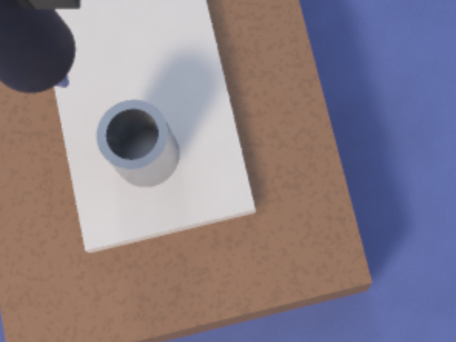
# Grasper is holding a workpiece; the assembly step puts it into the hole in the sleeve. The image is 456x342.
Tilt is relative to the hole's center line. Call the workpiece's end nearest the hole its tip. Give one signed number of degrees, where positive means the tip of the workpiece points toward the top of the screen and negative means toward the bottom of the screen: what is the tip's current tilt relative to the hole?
3
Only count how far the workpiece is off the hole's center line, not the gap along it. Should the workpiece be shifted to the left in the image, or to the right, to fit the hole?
It should be shifted to the right.
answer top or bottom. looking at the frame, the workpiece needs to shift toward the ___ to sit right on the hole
top
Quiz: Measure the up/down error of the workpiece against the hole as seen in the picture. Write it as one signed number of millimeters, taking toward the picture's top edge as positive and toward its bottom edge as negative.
-8.3 mm
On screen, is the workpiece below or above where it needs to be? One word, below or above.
below
